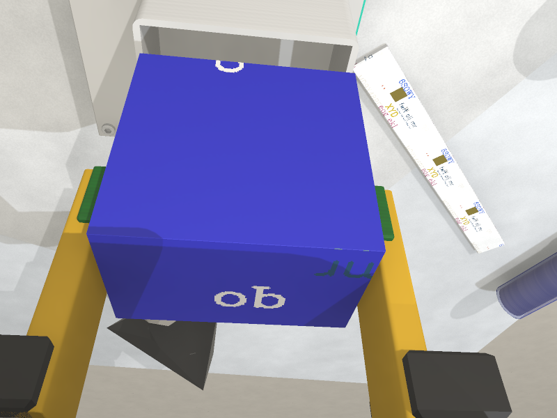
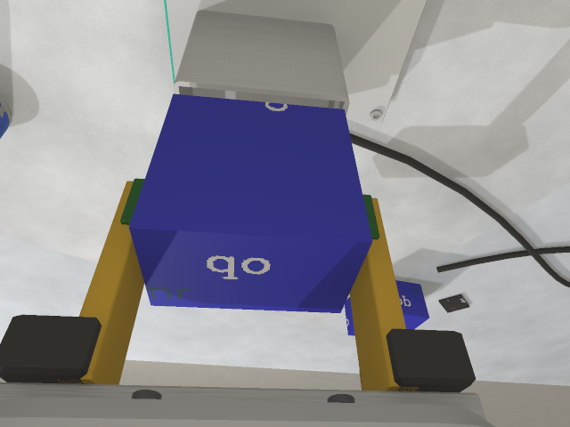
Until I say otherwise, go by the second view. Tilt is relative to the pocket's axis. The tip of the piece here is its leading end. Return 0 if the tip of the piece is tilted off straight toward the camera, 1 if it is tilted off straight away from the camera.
1
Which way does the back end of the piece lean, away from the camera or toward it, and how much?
Toward the camera, 2 degrees.
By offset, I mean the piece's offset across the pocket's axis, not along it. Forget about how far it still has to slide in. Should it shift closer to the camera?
No
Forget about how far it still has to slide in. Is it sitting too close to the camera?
Yes
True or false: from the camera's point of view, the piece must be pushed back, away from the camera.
True
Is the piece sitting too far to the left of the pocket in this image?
Yes
